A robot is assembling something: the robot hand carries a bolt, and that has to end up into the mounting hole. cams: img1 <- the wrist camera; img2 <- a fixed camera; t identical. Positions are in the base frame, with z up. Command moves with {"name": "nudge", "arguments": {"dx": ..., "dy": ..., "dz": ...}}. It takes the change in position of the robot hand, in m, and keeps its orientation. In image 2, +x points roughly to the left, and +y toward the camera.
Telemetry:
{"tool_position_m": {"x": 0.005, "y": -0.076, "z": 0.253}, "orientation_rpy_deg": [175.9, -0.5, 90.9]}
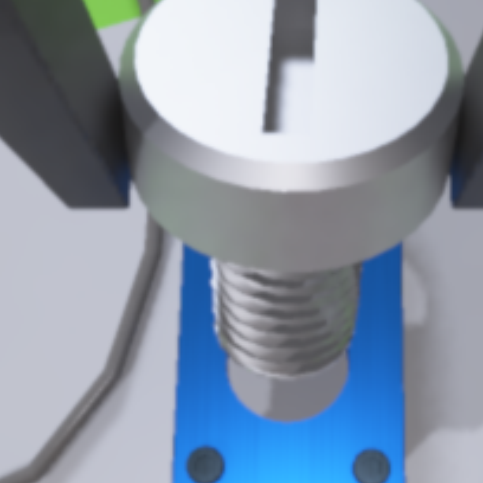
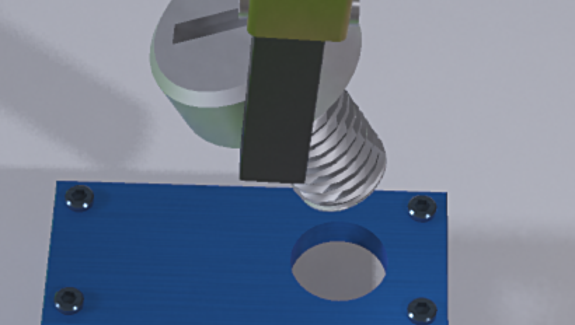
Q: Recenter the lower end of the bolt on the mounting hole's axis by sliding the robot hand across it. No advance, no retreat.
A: {"name": "nudge", "arguments": {"dx": 0.000, "dy": 0.000, "dz": 0.000}}

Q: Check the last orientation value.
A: [175.9, -0.5, 90.9]
